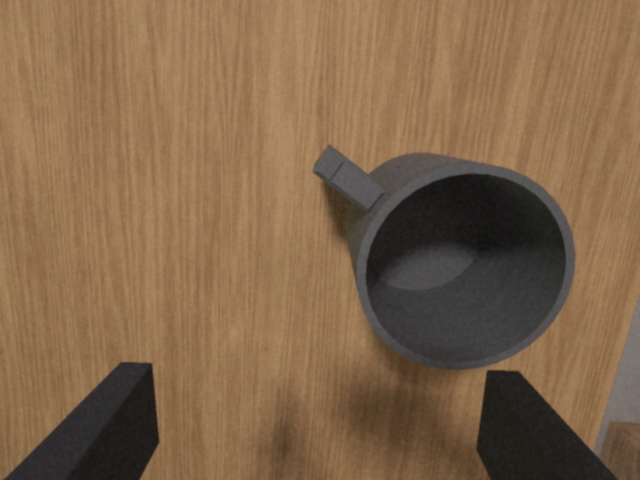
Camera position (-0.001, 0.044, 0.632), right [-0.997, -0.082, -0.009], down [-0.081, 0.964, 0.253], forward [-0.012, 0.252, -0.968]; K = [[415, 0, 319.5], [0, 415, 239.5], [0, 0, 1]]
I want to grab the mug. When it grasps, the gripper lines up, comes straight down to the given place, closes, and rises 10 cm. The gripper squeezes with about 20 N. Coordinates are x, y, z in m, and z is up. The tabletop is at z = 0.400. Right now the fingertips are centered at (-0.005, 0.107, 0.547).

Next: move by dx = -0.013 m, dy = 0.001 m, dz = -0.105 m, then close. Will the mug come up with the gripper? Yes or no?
Yes
